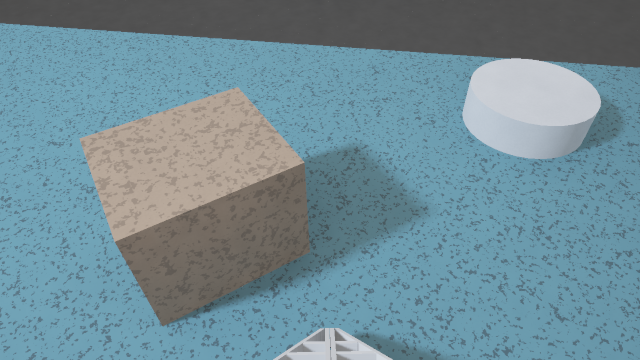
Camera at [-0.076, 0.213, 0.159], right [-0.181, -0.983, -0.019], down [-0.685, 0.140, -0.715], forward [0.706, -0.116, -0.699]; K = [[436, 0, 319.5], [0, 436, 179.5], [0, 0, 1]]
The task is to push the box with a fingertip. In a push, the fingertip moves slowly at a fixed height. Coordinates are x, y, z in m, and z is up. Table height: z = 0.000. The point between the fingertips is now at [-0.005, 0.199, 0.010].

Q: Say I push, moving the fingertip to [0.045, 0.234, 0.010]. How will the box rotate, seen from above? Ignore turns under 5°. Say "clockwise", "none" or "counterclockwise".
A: none
